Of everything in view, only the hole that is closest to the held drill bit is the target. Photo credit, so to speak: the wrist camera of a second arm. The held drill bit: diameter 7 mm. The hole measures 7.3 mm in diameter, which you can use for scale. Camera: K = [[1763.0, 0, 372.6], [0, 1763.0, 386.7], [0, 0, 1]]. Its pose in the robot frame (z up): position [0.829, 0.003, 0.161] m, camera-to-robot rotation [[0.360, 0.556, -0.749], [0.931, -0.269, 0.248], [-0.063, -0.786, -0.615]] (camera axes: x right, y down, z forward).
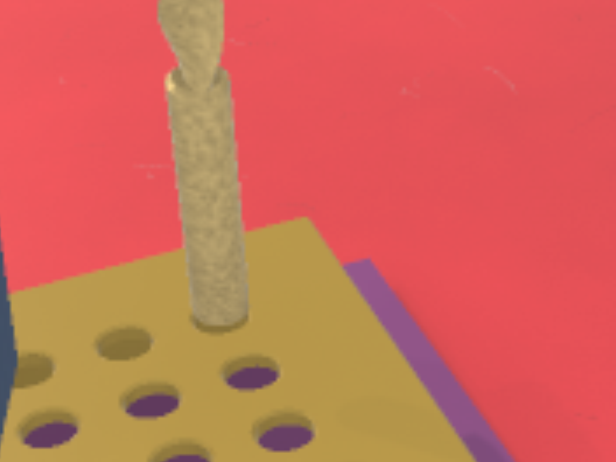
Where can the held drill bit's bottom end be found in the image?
[221, 310]
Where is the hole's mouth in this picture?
[251, 370]
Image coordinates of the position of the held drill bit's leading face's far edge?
[219, 294]
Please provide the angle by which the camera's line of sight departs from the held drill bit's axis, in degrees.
47.1°
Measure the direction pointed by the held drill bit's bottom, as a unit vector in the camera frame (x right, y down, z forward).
[0.01, 0.70, 0.72]
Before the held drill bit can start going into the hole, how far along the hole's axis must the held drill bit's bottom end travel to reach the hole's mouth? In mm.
10.9 mm
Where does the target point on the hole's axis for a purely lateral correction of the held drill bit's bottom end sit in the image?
[241, 300]
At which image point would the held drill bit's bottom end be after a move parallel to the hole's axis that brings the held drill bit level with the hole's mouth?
[231, 380]
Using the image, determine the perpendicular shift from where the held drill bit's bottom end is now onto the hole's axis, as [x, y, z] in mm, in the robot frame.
[-0.9, 3.0, 0.0]
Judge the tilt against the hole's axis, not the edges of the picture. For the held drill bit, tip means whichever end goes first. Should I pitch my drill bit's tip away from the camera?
No.
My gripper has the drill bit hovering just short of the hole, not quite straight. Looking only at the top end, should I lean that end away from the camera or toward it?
Away from the camera.
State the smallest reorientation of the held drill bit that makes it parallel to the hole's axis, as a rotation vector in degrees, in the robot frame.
[0, -8, 0]
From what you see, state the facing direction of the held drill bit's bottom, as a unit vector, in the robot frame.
[-0.14, 0.00, -0.99]
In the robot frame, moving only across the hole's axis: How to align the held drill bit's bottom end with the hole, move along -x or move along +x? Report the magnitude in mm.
-x, 0.9 mm
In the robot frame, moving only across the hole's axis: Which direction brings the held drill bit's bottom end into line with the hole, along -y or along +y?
+y
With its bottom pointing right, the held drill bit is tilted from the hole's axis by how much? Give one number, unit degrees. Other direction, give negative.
-1.7
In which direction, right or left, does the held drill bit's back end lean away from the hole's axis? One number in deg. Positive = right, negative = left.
1.7
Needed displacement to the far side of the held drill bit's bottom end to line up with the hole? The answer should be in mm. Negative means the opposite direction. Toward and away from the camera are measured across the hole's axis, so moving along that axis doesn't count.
1.6
